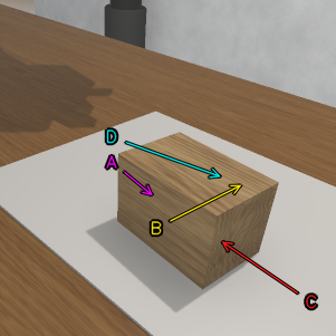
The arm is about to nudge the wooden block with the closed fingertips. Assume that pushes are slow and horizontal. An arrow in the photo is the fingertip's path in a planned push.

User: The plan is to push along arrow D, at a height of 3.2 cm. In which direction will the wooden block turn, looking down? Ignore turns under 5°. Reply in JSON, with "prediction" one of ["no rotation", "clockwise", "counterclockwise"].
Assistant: {"prediction": "clockwise"}
